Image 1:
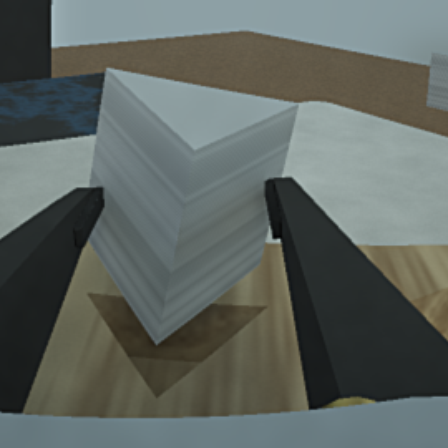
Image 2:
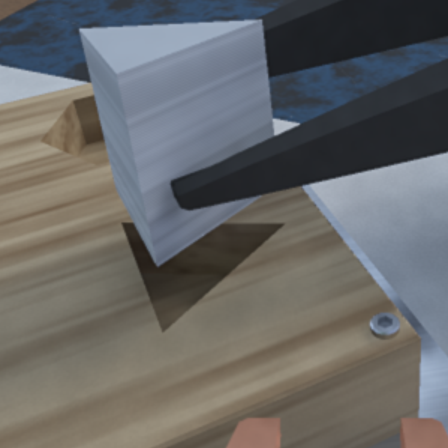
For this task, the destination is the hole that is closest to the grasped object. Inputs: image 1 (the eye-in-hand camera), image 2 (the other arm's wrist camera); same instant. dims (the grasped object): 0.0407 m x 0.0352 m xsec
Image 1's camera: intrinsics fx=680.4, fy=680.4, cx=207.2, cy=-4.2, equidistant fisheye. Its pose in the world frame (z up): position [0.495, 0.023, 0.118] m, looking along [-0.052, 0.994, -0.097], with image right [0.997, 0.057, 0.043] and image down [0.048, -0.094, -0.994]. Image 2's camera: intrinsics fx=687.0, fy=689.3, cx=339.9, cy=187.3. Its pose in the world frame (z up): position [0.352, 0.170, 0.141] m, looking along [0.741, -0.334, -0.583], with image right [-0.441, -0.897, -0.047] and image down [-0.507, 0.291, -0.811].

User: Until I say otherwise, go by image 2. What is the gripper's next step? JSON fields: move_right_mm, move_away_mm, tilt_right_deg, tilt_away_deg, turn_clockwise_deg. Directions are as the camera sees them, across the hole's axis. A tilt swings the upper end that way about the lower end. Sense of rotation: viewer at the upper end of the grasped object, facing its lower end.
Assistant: {"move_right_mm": -1.1, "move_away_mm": 0.8, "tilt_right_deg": -2, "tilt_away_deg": -9, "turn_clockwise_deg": 2}

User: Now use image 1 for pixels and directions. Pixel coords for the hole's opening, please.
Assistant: [170, 329]

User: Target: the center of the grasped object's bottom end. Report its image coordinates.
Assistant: [166, 277]

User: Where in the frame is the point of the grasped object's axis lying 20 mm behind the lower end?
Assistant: [182, 195]

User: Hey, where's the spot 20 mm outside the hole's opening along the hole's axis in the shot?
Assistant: [172, 250]

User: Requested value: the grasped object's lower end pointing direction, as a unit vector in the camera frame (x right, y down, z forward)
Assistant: [-0.18, 0.97, 0.16]

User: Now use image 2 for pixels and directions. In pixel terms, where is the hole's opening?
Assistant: [191, 255]

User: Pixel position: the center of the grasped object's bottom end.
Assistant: [185, 209]

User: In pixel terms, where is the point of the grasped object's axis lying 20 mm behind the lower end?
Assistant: [170, 128]

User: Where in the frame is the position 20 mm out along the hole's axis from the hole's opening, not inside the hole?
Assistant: [175, 187]

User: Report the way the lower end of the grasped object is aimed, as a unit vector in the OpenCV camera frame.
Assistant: [0.06, 0.89, 0.45]

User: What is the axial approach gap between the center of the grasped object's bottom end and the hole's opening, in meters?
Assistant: 0.014

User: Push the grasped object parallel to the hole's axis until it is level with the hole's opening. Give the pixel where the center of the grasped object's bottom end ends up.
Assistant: [196, 256]

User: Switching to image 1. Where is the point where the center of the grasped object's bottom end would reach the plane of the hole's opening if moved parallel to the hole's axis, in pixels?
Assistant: [165, 331]
